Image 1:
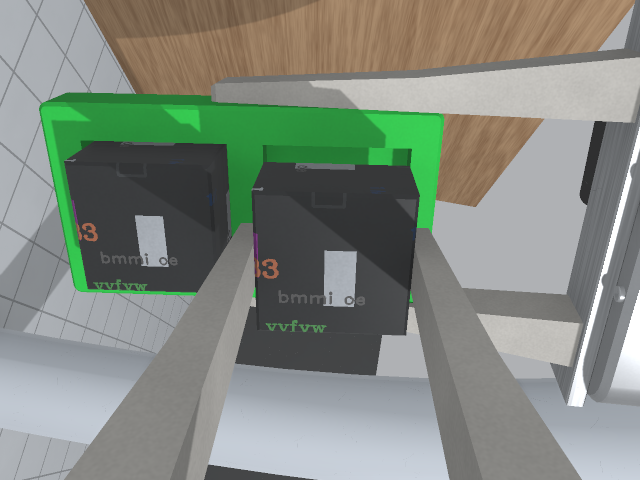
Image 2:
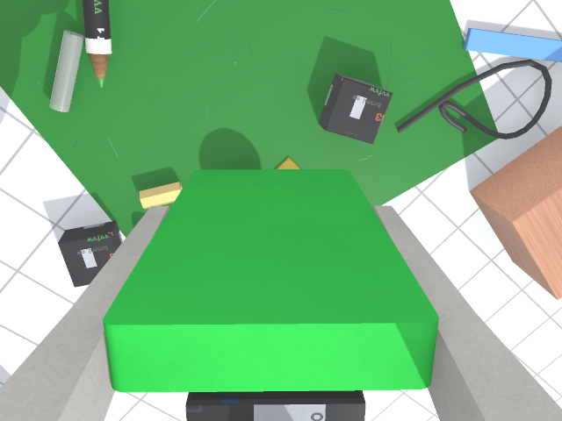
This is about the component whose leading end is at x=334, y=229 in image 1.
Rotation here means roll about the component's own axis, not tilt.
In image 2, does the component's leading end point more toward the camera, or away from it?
toward
